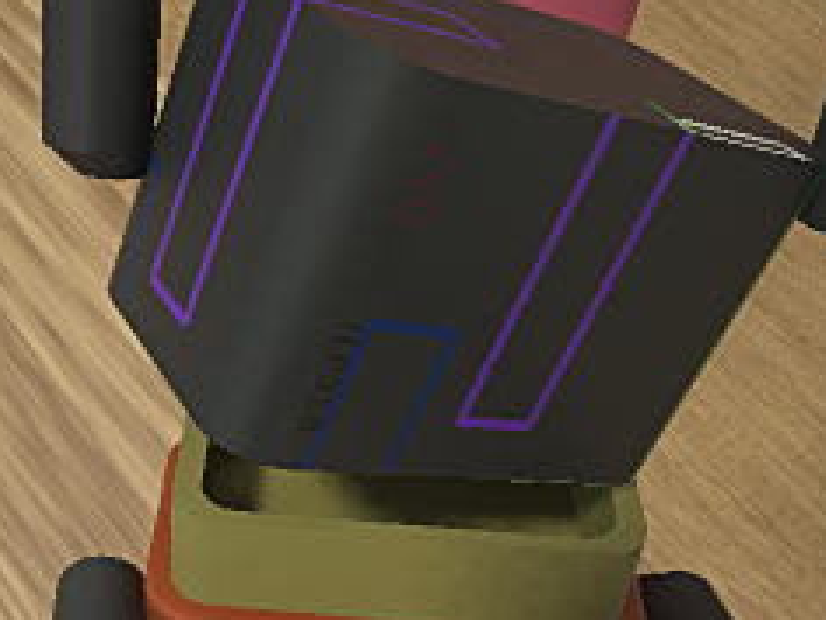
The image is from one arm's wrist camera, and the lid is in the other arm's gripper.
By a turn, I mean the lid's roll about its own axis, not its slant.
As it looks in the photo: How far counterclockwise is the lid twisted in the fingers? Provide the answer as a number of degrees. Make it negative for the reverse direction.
+29
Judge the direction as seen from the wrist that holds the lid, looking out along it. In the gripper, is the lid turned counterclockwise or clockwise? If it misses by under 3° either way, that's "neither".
counterclockwise
